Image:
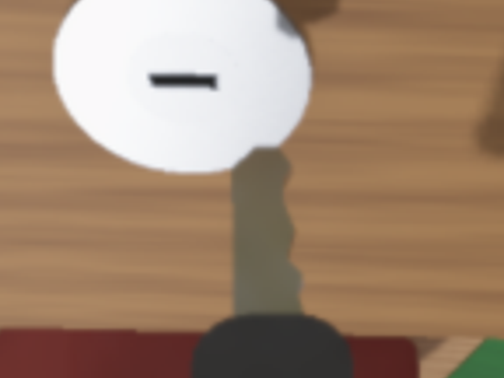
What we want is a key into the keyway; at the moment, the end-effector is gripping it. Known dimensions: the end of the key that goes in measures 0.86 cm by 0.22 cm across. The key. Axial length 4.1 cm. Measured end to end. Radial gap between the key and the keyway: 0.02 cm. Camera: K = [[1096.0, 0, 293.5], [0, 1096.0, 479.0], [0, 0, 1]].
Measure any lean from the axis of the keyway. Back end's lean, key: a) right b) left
a

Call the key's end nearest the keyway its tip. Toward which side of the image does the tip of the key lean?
Left

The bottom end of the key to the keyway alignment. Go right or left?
left

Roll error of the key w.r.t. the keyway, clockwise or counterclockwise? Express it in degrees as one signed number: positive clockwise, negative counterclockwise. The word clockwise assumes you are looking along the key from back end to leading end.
-2

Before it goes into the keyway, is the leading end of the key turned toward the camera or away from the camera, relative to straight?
toward

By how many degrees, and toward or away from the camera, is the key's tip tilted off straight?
9 degrees, toward the camera.

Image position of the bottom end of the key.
(266, 150)

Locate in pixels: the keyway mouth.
(183, 80)

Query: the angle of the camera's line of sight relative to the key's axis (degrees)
54

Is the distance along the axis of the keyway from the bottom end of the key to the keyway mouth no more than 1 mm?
no

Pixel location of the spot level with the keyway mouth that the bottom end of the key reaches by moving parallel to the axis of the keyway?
(267, 86)

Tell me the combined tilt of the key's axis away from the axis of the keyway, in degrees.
10
